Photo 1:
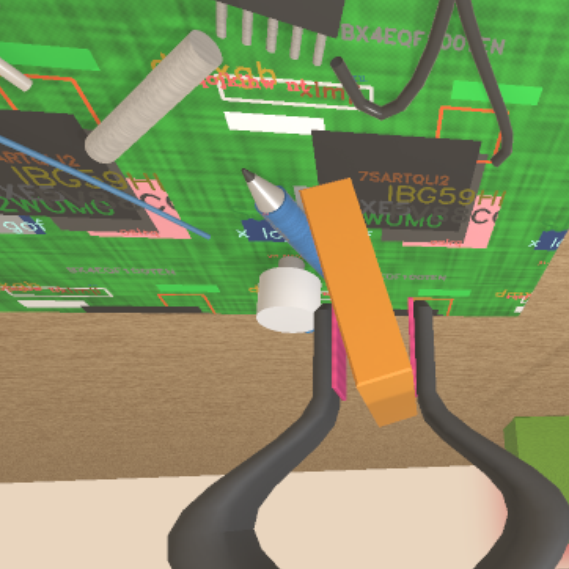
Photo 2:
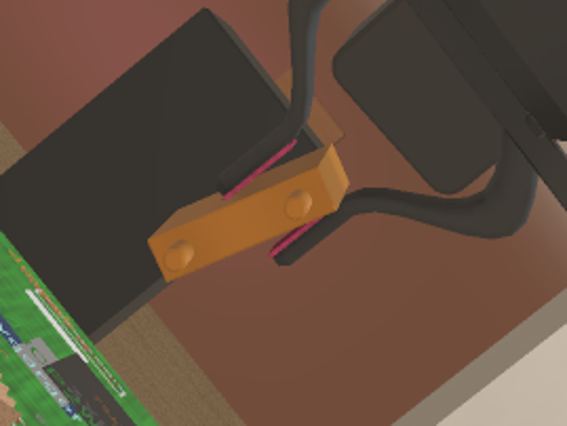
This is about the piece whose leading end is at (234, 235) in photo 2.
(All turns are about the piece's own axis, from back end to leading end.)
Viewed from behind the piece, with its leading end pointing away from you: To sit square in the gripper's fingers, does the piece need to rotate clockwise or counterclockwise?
clockwise
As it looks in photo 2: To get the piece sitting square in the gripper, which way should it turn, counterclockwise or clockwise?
counterclockwise
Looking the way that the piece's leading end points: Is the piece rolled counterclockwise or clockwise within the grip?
counterclockwise
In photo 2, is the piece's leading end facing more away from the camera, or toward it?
toward
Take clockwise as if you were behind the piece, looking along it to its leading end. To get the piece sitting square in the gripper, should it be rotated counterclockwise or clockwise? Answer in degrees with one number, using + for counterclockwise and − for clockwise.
-15
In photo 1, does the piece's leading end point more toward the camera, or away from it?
away
